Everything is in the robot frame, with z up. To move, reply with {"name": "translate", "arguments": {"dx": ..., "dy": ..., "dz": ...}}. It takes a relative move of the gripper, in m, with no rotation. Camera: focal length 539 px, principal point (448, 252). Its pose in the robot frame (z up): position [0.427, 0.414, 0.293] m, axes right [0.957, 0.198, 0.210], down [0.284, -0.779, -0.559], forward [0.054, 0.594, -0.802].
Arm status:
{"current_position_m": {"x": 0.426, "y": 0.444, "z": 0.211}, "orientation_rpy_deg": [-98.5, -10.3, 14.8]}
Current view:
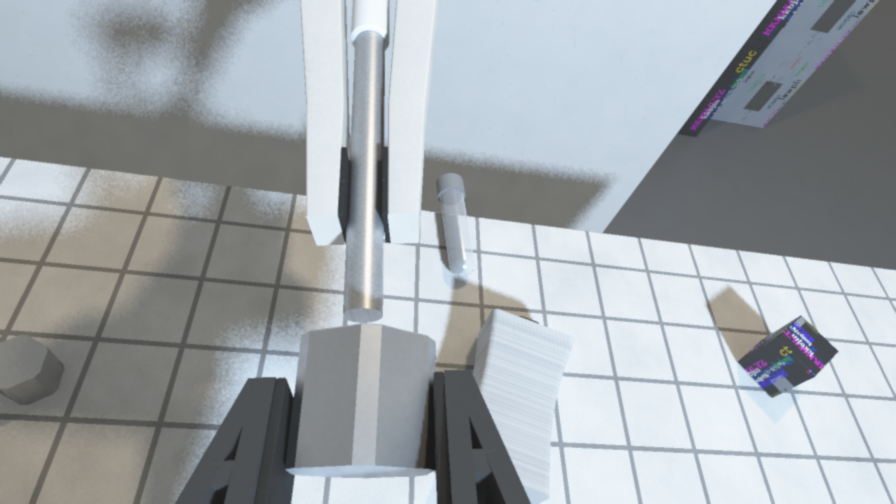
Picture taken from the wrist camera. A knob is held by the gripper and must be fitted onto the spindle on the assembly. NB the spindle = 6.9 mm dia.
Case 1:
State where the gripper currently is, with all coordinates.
{"x": 0.426, "y": 0.444, "z": 0.211}
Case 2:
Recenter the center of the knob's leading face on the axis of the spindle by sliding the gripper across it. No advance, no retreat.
{"name": "translate", "arguments": {"dx": -0.001, "dy": 0.000, "dz": -0.003}}
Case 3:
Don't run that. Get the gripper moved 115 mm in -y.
{"name": "translate", "arguments": {"dx": 0.000, "dy": -0.115, "dz": 0.000}}
